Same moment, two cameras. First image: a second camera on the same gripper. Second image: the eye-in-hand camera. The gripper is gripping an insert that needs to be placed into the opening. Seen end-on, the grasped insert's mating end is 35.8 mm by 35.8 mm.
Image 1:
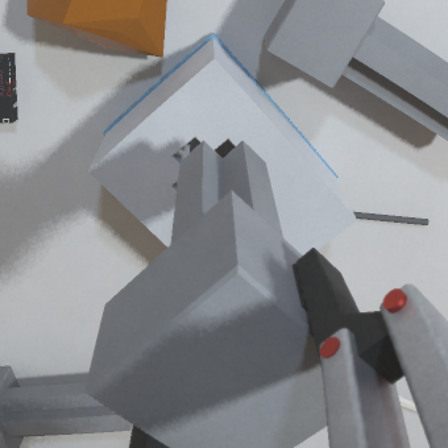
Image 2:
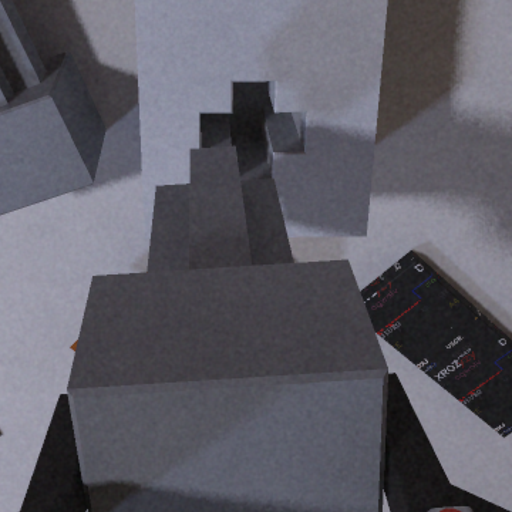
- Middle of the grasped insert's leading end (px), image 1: (222, 180)
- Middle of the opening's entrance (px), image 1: (209, 173)
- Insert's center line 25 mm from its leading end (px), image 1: (224, 206)
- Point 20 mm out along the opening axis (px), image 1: (209, 190)
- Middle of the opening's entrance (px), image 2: (253, 133)
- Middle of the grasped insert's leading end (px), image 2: (216, 202)
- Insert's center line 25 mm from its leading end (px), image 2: (218, 238)
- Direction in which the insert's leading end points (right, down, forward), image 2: [-0.03, -0.43, 0.90]
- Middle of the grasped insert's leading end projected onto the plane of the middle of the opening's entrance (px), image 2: (213, 153)
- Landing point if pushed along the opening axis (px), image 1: (220, 145)
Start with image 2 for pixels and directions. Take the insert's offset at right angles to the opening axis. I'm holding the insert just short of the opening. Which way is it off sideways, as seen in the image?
Left.
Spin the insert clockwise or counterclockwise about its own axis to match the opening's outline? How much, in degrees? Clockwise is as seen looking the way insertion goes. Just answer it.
Clockwise, 3 degrees
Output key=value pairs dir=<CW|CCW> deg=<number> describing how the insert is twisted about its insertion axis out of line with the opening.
dir=CCW deg=3
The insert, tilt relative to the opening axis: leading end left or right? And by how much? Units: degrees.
0 degrees
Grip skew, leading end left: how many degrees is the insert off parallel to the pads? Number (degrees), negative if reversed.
0
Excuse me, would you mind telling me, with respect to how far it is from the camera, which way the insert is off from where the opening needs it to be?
Too far from the camera
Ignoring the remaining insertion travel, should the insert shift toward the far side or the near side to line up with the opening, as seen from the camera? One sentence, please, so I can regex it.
It should shift toward the near side.
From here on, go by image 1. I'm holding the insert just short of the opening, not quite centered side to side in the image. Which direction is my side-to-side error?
Rightward.
